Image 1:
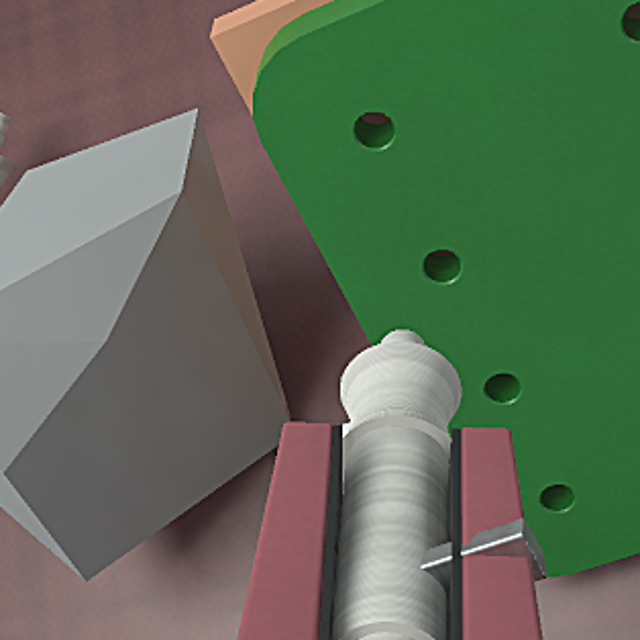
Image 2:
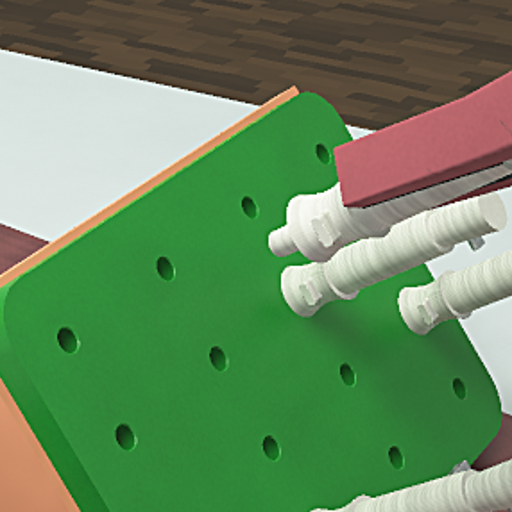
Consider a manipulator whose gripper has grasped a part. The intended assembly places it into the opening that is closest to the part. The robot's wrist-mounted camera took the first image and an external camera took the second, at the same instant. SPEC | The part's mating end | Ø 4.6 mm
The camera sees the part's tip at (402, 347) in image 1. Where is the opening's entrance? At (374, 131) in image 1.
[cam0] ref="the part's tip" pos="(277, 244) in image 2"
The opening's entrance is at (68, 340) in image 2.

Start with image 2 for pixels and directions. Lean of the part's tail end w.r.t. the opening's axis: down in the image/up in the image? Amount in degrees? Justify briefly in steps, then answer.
Tip at (277, 244)
10 mm back along its center line: (323, 223)
If it were straight, that would be at (323, 223)
The difference has a component of 0.4 px down in the image
At about 6.16 px/mm, that's 0.4 / 6.16 = 0.1 mm
Its tail end leans asin(0.1 / 10) = 1° that way, so its tip points up in the image
=> 1° down
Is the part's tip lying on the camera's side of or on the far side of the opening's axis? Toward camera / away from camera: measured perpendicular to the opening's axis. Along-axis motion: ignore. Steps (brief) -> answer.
Image 2: tip at (277, 244), opening at (68, 340)
Image 1: tip at (402, 347), opening at (374, 131)
Let g be the gap along the axis, d the offset away from image 2's camera, and s the offset downward in image 2
s ≈ 0.4 mm
In image 2 it looks 38.2 mm out along the axis: 0.72 g + 0.69 d = 38.2
In image 1 it looks 4.2 mm across the axis (right is positive): 0.94 d + 0.35 s = 4.2
Solving: g = 48.9 mm, d = 4.3 mm
=> far side
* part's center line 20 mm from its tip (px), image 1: (396, 472)
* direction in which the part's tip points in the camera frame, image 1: [0.04, -0.63, 0.77]
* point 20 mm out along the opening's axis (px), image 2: (142, 305)
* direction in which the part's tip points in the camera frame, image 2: [-0.60, 0.31, 0.74]
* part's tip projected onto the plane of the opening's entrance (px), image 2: (83, 335)
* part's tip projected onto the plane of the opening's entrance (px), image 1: (409, 125)
